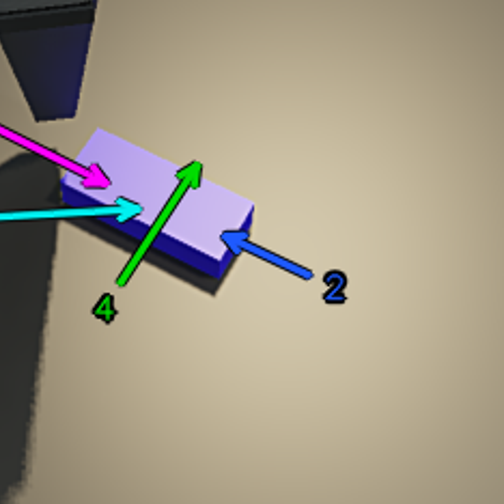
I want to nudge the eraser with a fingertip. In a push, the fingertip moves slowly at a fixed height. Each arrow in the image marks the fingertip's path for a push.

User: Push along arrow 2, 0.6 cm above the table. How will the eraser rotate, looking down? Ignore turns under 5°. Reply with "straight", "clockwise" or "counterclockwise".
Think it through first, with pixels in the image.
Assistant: The push goes from (308, 275) to (225, 235).
In the image, it goes mostly left.
The center of mass is at (157, 202).
The push's line passes through the center of mass.
Pushing left, through the center of mass, slides it with almost no turn.
Answer: straight
